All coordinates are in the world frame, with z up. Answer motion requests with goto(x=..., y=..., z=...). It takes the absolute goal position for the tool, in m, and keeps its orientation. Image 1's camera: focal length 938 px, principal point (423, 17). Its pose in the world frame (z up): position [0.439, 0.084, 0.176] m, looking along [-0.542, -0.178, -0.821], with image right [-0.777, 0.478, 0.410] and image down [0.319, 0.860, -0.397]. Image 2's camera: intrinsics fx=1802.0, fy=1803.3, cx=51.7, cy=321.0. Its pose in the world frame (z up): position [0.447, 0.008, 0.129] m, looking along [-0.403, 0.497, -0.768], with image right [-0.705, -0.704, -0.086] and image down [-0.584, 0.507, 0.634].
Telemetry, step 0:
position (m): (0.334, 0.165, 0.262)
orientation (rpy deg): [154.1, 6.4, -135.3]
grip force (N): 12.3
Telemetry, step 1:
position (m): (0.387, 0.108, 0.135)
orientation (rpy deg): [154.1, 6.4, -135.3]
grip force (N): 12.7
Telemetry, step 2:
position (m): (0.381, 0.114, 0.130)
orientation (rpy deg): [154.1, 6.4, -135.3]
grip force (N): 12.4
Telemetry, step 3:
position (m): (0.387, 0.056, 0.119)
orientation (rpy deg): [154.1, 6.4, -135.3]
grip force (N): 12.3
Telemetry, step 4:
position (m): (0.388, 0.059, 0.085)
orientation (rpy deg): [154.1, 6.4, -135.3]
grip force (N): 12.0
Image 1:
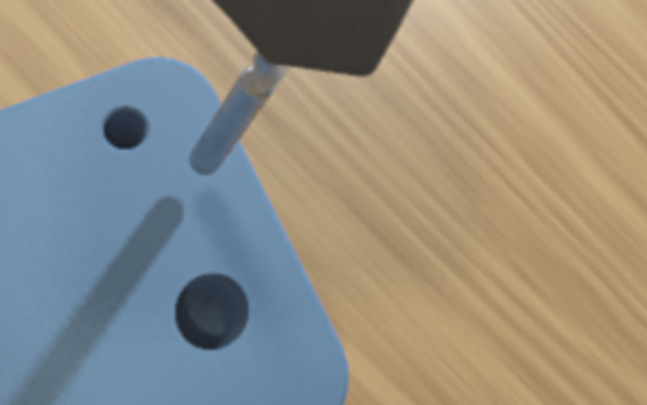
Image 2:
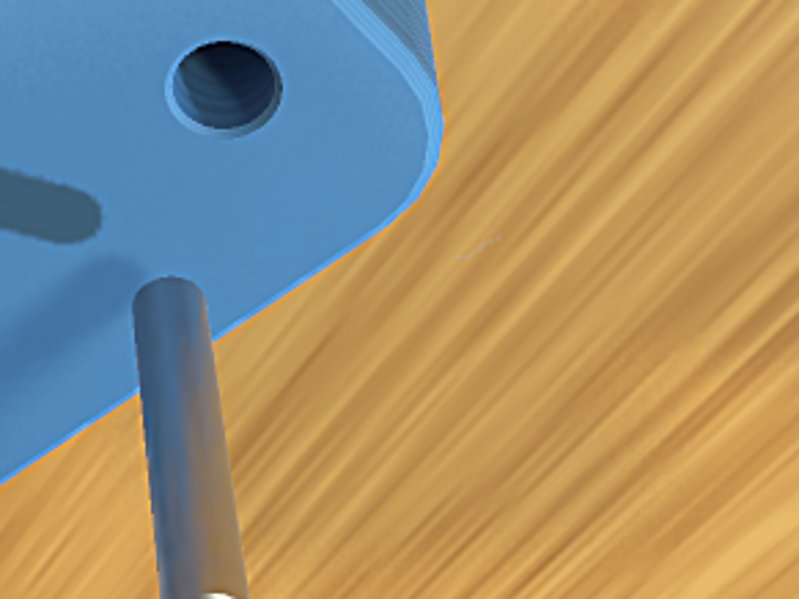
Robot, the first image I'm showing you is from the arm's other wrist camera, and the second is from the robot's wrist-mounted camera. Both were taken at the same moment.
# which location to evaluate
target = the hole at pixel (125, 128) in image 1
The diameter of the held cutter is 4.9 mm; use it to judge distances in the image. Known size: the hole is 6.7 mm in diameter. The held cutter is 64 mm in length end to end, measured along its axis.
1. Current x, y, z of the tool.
(0.388, 0.059, 0.085)

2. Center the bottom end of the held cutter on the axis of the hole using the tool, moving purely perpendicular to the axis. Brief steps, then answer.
Now at (0.388, 0.059, 0.085)
Move by (0.007, -0.011, 0.000)
x: 0.388 + 0.007 = 0.395
y: 0.059 - 0.011 = 0.048
z: 0.085 + 0.000 = 0.085
So: goto(x=0.395, y=0.048, z=0.085)

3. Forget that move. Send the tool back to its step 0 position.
goto(x=0.334, y=0.165, z=0.262)
